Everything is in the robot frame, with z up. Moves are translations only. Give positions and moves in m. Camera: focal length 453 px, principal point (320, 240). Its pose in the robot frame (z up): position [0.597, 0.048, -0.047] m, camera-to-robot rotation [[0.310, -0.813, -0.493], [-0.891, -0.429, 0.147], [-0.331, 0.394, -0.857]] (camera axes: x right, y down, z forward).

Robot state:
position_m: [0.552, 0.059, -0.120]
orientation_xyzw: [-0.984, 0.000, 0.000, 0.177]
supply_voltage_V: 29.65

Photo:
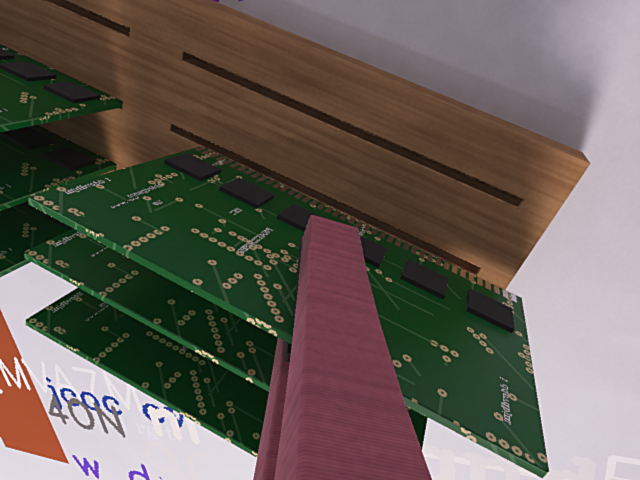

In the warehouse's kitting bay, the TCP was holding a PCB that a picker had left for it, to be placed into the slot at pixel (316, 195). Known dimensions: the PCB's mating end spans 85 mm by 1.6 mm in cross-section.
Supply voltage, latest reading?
29.65 V
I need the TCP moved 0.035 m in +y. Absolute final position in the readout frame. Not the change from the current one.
[0.552, 0.094, -0.120]
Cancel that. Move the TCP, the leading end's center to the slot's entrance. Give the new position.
[0.553, 0.070, -0.123]
